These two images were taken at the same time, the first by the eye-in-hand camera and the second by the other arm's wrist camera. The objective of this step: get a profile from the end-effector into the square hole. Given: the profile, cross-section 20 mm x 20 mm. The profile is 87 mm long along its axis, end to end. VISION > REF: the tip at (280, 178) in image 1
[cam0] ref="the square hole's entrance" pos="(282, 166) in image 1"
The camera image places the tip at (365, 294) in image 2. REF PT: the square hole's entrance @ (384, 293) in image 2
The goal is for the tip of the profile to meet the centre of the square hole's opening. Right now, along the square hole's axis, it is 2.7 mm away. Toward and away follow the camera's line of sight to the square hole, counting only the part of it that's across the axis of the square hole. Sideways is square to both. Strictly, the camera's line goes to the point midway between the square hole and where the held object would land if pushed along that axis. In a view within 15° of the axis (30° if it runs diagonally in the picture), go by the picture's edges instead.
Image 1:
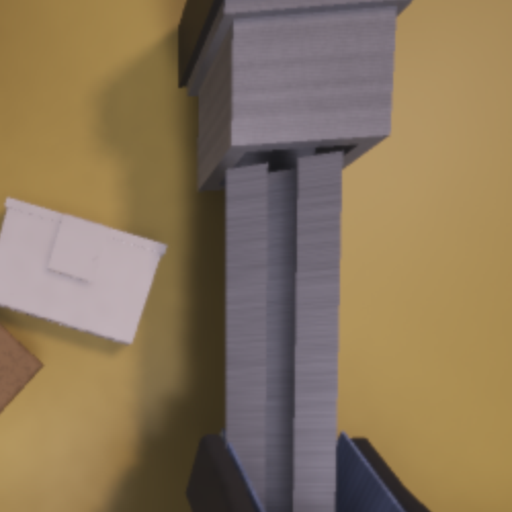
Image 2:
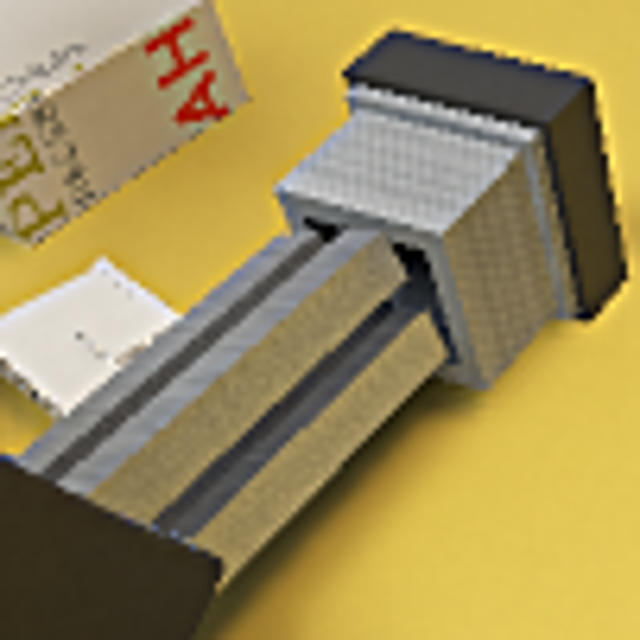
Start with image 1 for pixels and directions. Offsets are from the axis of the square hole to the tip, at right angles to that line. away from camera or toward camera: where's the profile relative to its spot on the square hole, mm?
toward camera, 1.7 mm
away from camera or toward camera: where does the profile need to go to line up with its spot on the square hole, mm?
away from camera, 1.7 mm
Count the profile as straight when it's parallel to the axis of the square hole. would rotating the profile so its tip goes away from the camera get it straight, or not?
no
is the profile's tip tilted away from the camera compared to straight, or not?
yes
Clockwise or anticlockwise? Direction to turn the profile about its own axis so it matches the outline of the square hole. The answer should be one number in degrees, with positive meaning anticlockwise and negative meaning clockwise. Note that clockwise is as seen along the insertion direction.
-16
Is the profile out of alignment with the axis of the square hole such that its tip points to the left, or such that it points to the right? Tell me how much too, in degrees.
Left, 1°
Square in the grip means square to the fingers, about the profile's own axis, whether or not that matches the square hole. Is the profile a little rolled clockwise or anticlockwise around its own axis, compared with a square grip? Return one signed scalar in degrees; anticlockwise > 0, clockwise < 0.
+22
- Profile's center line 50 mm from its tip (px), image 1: (277, 425)
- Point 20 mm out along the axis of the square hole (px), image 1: (280, 268)
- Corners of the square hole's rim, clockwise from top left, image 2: (303, 216), (425, 250), (461, 366), (346, 332)
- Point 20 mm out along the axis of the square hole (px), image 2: (302, 378)
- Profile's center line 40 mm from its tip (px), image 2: (182, 464)
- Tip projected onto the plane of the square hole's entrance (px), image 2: (375, 283)
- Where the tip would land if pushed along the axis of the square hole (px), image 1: (280, 164)
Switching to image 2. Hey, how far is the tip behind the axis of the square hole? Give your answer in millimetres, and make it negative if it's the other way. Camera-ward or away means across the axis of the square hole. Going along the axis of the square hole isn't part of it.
-0.4
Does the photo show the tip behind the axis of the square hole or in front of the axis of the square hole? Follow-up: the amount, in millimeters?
In front, 0.4 mm
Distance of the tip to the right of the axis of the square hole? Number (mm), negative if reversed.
-1.7
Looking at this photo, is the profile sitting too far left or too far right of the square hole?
It's sitting too far left.
